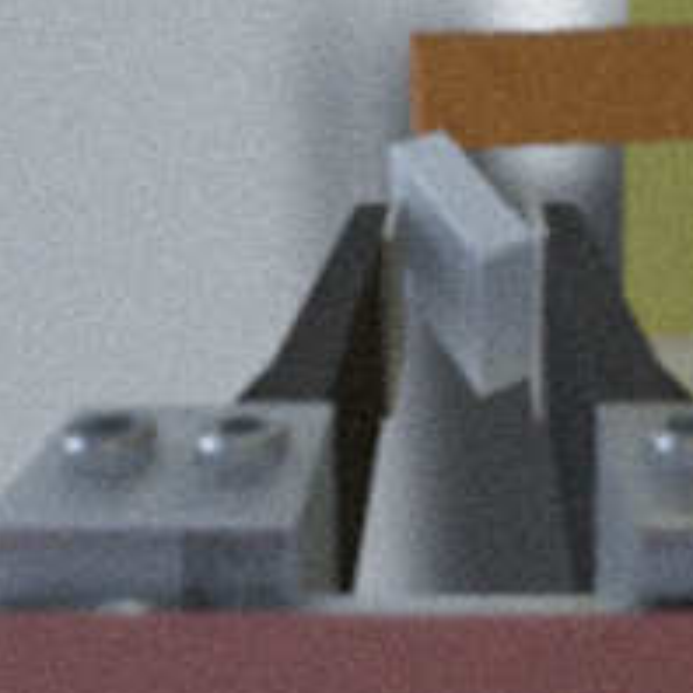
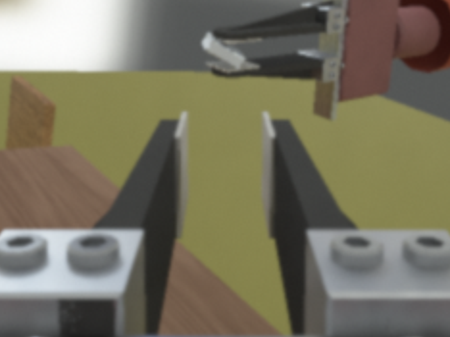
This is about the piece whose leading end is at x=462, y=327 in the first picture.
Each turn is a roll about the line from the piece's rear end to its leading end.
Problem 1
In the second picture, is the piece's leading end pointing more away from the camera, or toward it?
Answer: Toward
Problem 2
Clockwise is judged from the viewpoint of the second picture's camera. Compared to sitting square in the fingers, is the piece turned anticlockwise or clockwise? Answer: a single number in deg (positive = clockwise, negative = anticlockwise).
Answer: +29
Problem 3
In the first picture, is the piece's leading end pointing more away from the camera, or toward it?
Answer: Away
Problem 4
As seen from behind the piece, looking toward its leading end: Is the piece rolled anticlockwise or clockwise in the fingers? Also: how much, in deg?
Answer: Anticlockwise, 29 degrees
